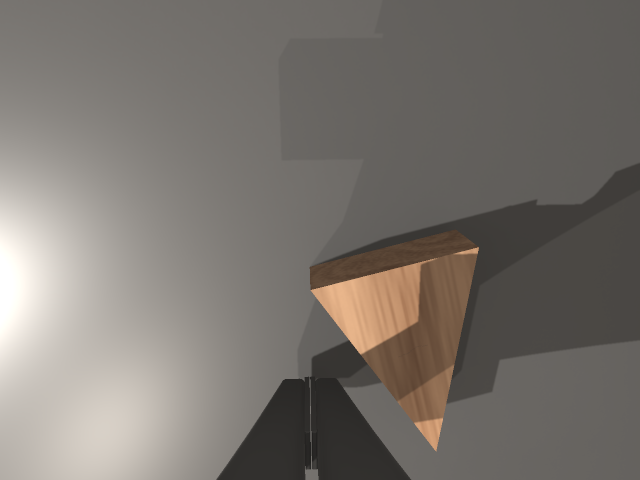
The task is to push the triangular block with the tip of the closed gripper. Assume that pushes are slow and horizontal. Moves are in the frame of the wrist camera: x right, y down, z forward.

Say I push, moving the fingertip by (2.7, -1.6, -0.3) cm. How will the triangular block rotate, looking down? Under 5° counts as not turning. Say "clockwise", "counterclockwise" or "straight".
counterclockwise

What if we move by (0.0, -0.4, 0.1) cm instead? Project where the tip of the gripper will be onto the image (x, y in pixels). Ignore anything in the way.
(310, 378)
